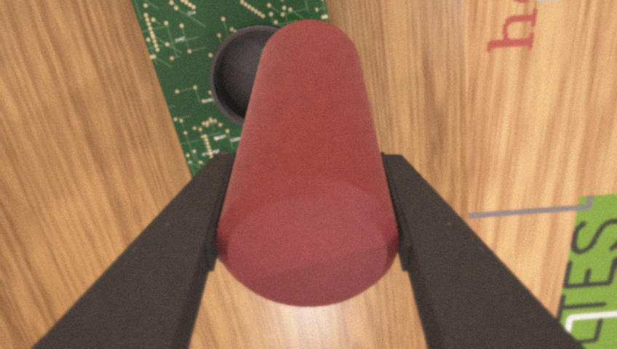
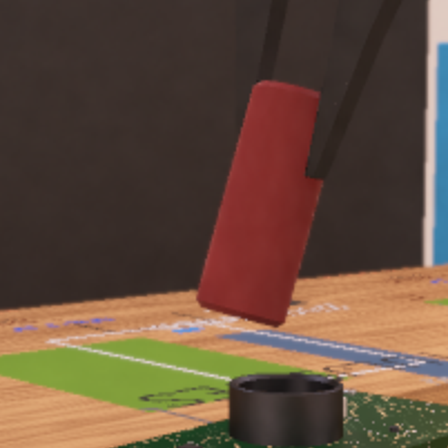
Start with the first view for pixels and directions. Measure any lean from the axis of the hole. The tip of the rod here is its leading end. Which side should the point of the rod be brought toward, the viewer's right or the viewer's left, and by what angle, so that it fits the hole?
The viewer's left, 4°
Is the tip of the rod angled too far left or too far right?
Too far right
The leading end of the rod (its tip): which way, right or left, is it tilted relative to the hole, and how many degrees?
Right, 4°
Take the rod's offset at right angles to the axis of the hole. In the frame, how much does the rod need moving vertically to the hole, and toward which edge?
6.5 mm, toward the bottom edge
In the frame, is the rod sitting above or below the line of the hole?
Above
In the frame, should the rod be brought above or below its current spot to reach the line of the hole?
Below
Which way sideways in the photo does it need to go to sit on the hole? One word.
left
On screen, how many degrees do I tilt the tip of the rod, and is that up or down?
16°, down
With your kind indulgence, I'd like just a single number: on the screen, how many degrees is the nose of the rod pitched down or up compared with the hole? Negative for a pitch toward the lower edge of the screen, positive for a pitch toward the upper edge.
+16°
